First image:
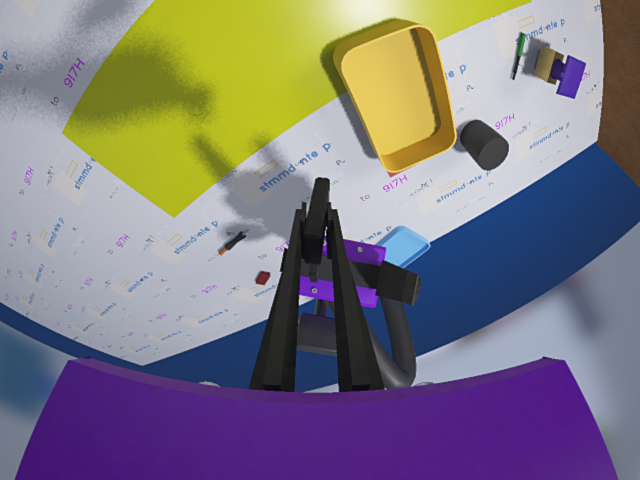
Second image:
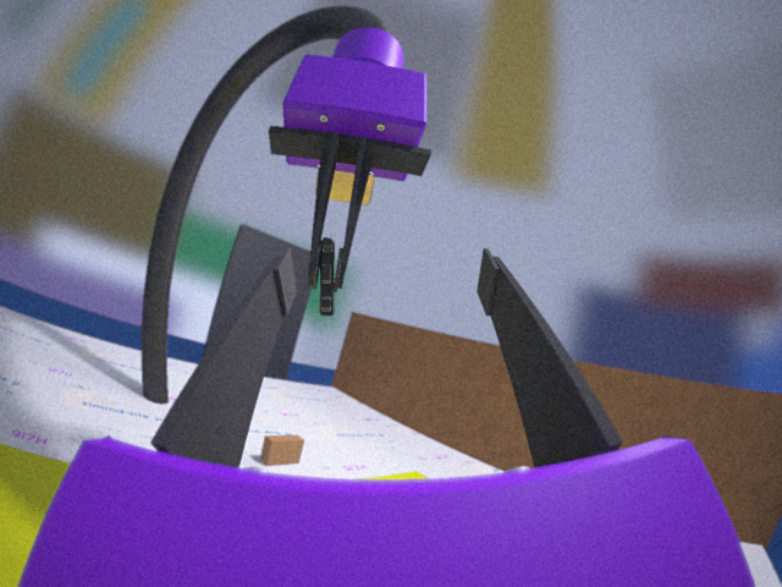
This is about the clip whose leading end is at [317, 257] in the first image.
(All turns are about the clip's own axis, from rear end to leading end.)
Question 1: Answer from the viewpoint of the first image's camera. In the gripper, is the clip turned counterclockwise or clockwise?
Clockwise

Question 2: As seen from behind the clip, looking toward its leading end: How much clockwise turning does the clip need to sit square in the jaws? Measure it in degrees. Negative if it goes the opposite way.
-7.4

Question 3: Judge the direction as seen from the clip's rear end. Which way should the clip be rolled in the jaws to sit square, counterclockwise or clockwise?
Counterclockwise
